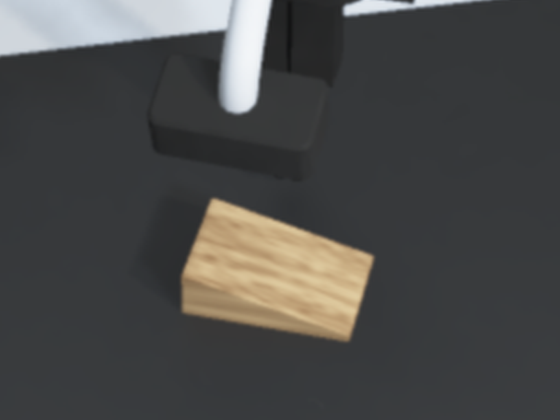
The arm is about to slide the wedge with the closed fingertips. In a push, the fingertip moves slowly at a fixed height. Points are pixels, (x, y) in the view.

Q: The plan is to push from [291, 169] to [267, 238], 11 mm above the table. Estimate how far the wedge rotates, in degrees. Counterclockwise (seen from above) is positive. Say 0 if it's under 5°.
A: 0
